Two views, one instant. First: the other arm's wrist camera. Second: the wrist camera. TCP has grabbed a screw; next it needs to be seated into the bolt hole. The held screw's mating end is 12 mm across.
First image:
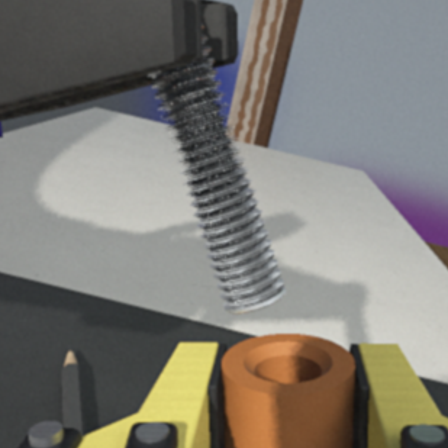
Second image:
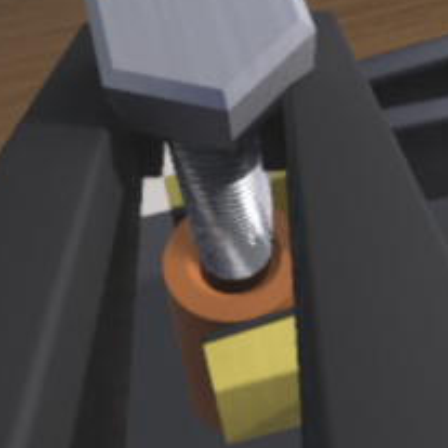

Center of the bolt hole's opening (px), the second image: [234, 255]
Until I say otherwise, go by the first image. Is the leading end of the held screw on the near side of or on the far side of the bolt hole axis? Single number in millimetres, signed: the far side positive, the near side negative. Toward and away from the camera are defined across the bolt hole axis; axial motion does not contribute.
0.7
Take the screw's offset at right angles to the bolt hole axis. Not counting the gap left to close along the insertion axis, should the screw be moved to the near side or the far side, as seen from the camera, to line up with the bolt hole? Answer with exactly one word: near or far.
near
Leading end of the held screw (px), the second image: [235, 243]
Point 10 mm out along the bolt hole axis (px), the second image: [230, 220]
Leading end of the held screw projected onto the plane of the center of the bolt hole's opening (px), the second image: [239, 284]
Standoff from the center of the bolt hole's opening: 11.6 mm
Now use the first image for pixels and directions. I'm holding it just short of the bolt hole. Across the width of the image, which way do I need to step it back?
To the right.
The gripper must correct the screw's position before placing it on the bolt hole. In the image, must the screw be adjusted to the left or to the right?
To the right
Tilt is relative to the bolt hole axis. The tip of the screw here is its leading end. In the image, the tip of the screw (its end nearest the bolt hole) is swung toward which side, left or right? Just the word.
right
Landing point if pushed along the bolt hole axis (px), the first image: [257, 359]
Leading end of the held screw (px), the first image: [256, 301]
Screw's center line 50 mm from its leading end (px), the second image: [209, 86]
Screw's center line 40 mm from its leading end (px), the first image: [186, 83]
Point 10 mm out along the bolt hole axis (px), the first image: [287, 310]
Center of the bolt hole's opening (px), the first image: [287, 361]
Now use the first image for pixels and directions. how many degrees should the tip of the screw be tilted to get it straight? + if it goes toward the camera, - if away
-5°
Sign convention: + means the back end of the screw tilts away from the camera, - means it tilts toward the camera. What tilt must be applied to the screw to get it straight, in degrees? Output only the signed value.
-5
